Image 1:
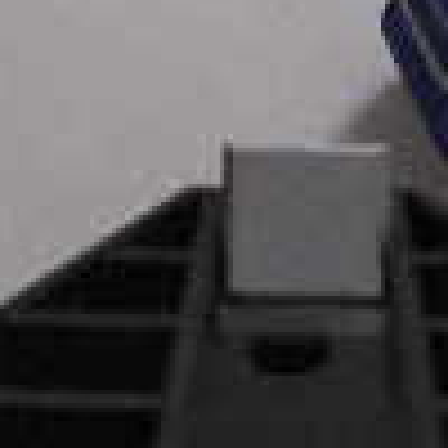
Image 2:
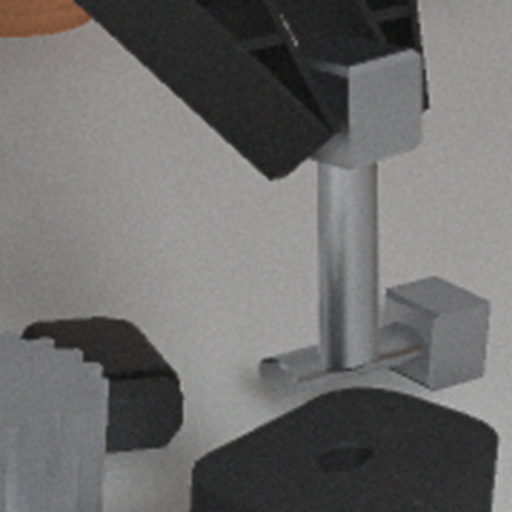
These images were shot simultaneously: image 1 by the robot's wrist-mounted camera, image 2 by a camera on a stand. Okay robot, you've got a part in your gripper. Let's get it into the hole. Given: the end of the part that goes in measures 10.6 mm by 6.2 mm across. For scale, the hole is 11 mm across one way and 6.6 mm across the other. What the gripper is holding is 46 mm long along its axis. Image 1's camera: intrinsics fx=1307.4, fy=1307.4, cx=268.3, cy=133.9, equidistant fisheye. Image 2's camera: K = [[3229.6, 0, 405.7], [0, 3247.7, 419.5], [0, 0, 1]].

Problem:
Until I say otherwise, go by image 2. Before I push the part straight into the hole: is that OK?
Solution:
No. Tilt the part's tail end 5° right and 3° closer to the camera, pivoting on its tip. Twist it 9° counterclockwise, as seen from its tail end. Then guide it straight in.
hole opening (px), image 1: (289, 351)
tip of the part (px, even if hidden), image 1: (290, 321)
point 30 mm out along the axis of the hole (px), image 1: (291, 280)
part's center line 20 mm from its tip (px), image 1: (296, 285)
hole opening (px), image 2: (343, 457)
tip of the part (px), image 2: (349, 363)
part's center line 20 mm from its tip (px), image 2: (348, 228)
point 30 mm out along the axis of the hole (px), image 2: (359, 262)
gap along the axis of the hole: 15 mm
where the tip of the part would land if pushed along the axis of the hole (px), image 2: (342, 456)
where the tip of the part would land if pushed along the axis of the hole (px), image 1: (289, 353)

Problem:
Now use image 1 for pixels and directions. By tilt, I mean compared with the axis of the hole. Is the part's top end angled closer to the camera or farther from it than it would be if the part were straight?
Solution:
It's angled closer to the camera.

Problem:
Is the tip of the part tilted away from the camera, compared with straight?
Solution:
Yes
